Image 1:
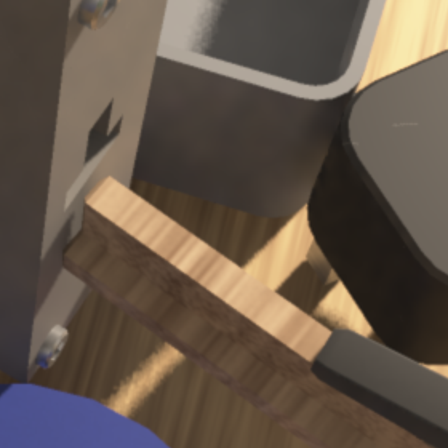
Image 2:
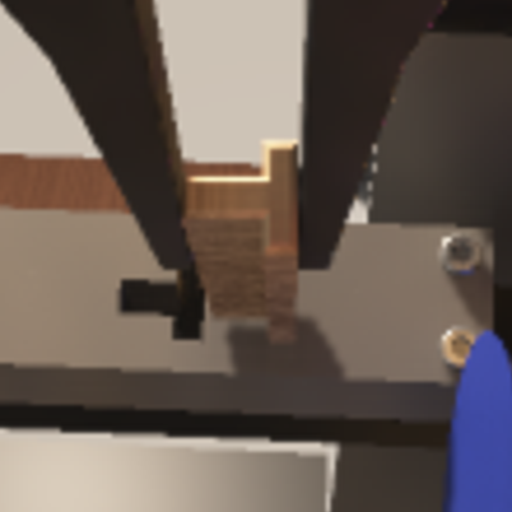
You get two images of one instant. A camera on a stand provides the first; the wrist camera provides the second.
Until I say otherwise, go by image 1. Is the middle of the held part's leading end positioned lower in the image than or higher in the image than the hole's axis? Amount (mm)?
lower, 8 mm

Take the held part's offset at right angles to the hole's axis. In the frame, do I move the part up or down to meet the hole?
up

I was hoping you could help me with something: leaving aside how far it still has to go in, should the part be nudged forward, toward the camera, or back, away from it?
forward

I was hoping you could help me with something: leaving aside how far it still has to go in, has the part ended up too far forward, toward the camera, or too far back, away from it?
back

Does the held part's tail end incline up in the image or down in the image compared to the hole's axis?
down

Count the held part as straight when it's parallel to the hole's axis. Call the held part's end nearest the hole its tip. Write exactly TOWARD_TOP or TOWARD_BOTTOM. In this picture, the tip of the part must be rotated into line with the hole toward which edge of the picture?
TOWARD_BOTTOM

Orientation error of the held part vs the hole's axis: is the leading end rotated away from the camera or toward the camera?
away

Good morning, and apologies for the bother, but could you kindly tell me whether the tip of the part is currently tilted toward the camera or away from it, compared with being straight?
Away

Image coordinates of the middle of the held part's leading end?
[90, 208]

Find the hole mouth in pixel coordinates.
[96, 144]

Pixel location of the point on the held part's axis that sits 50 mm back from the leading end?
[395, 425]

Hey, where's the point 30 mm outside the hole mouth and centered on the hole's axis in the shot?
[302, 257]

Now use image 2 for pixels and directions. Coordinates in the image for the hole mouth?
[162, 298]

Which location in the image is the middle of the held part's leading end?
[253, 303]

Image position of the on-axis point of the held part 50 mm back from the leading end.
[242, 214]

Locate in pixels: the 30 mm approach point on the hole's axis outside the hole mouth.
[140, 226]

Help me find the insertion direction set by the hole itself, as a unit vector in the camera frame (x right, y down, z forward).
[0.00, 0.27, 0.96]

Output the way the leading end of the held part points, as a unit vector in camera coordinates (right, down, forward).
[0.00, 0.16, 0.99]

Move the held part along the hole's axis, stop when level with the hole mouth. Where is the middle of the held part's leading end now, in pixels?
[253, 305]

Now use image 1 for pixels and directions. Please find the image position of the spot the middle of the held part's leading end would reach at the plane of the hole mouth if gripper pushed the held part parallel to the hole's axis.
[84, 206]
